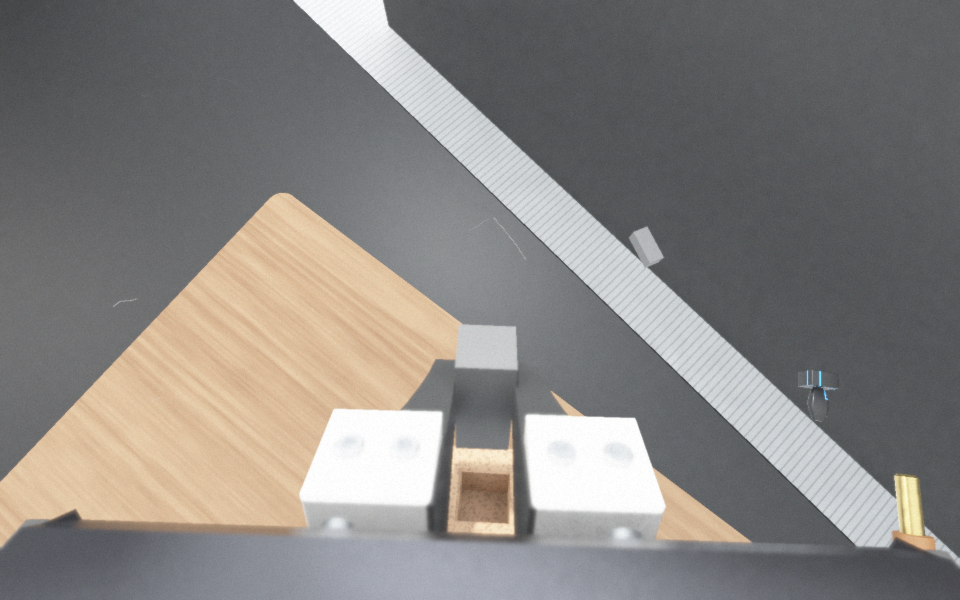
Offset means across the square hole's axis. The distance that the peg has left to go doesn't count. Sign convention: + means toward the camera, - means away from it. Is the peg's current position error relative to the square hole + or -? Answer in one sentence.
The error is -.
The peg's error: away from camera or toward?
Away from the camera.
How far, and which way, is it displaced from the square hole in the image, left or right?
1 mm left
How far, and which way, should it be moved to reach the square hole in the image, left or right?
1 mm right
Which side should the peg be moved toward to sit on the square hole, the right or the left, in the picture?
right
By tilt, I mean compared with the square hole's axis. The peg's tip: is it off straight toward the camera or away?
Toward, by 3.5°.
